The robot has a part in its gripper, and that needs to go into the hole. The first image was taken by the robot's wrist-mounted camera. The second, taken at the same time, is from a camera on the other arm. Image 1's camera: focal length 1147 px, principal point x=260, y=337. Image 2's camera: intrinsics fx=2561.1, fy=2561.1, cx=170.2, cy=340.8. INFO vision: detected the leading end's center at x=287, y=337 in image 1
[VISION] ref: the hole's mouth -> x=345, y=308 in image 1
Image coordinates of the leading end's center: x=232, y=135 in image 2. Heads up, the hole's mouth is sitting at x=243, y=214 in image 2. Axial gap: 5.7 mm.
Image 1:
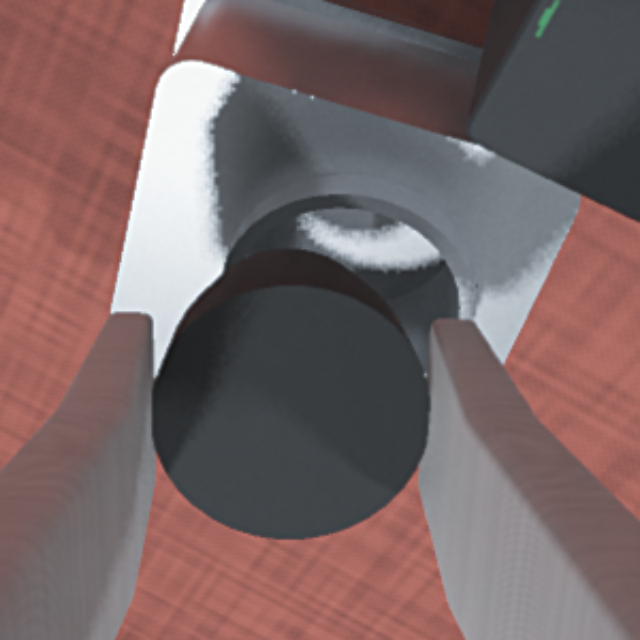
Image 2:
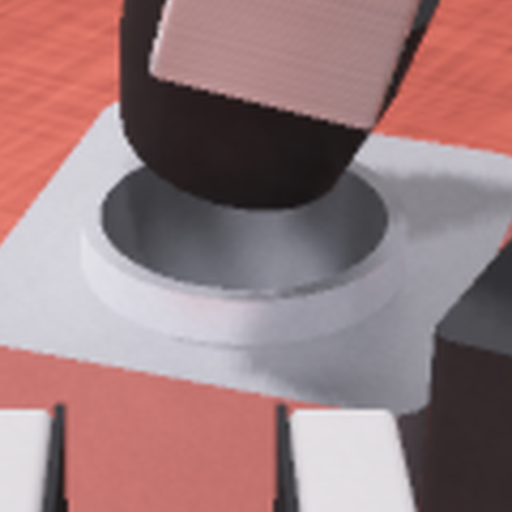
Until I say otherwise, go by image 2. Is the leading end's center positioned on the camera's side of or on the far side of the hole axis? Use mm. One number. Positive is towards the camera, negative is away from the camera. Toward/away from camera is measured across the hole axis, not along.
-7

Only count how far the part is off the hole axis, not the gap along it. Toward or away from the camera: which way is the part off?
Away from the camera

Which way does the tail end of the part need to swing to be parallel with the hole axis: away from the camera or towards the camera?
Away

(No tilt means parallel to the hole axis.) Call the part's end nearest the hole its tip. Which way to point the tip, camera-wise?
Toward the camera.

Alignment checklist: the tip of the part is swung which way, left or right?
left

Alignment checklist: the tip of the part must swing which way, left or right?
right
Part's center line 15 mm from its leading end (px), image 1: x=289, y=382
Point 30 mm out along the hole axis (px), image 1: x=322, y=450
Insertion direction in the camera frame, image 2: [0.00, 0.84, 0.54]
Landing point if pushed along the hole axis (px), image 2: x=231, y=180
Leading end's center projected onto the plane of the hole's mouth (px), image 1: x=292, y=313
